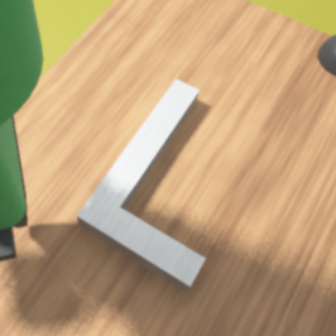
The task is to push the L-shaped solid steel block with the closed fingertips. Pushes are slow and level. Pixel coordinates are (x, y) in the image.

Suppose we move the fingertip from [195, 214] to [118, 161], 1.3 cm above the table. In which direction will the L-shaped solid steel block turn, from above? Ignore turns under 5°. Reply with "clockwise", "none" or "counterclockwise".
none
